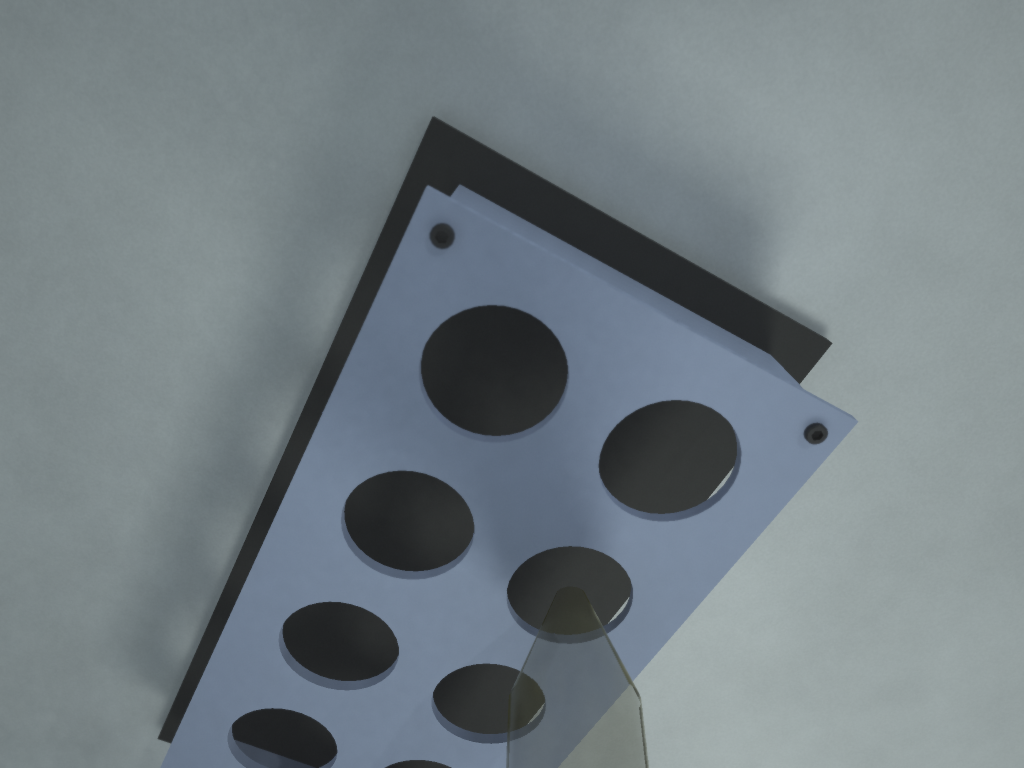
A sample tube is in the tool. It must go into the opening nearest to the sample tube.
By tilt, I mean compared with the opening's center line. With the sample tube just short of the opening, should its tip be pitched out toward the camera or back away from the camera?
Back away from the camera
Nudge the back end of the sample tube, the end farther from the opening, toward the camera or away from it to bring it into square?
Toward the camera
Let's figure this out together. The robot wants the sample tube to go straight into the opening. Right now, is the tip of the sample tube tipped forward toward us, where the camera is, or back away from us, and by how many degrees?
Forward toward us, 16 degrees.
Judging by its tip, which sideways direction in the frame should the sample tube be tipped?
Left
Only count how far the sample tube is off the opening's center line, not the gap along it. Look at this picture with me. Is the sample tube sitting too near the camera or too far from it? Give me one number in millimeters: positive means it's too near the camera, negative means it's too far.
+1.6 mm
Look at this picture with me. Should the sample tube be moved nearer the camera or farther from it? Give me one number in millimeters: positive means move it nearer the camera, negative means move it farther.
-1.6 mm
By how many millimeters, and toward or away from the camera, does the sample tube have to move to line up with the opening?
1.6 mm away from the camera.
